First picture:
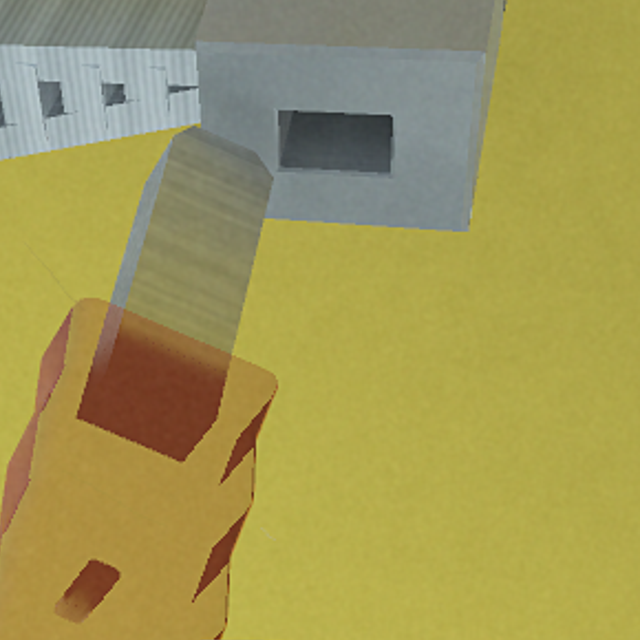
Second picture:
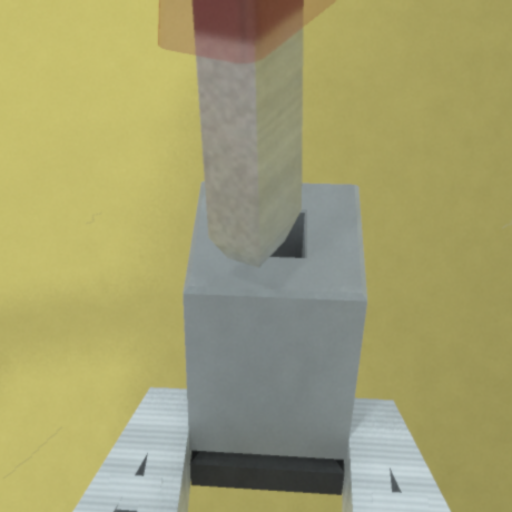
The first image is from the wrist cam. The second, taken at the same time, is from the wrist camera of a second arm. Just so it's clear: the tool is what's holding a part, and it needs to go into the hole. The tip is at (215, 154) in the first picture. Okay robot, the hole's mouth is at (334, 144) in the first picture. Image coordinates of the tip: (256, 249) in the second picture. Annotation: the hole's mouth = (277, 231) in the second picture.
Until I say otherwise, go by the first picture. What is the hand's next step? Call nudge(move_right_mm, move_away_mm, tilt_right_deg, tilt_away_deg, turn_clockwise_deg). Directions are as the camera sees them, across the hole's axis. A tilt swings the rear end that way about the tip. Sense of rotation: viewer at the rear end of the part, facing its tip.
nudge(6.1, 0.2, 0, 3, -27)
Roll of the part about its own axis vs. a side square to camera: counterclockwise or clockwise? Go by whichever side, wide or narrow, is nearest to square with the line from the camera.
clockwise
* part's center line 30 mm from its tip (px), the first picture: (99, 591)
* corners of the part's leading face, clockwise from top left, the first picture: (194, 125), (255, 152), (235, 182), (175, 156)
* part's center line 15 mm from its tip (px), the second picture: (250, 44)
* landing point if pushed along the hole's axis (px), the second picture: (255, 279)
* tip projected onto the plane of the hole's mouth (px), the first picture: (224, 119)
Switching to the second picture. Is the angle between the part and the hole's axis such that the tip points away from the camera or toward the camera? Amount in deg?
toward, 1 degree
